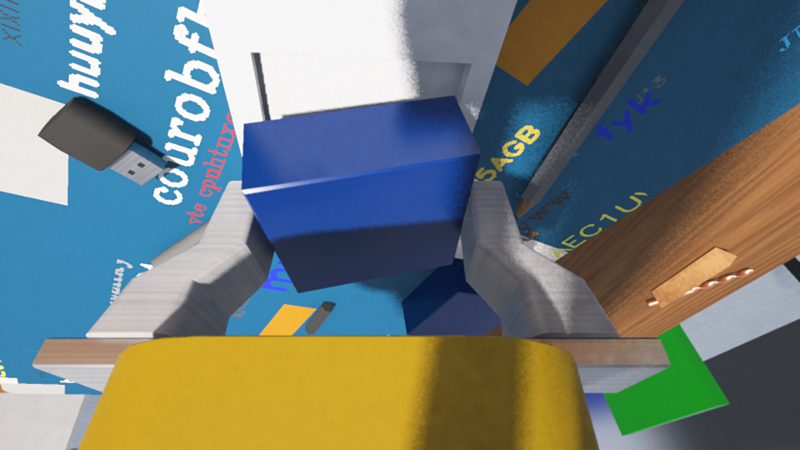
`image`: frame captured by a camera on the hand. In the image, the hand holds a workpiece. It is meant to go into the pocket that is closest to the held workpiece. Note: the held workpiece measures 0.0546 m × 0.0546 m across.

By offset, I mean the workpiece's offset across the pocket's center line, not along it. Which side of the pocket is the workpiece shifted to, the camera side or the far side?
The far side, 5.8 mm.
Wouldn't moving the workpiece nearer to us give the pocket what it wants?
Yes
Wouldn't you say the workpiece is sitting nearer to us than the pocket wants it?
No
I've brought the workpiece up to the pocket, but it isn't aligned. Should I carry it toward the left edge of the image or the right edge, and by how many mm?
The right edge, 1.4 mm
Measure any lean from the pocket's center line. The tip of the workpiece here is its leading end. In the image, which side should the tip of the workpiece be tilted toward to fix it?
Right
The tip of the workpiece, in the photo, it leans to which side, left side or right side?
left
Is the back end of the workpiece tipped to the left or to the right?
right
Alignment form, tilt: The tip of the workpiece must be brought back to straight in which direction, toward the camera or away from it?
The tip must be brought back 4° away from the camera.
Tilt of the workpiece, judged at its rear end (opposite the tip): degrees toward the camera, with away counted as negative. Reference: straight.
-4°
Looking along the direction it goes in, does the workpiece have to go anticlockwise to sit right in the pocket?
No
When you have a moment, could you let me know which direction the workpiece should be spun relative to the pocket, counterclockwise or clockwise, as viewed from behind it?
Clockwise
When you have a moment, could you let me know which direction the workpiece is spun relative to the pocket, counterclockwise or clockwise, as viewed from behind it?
Counterclockwise
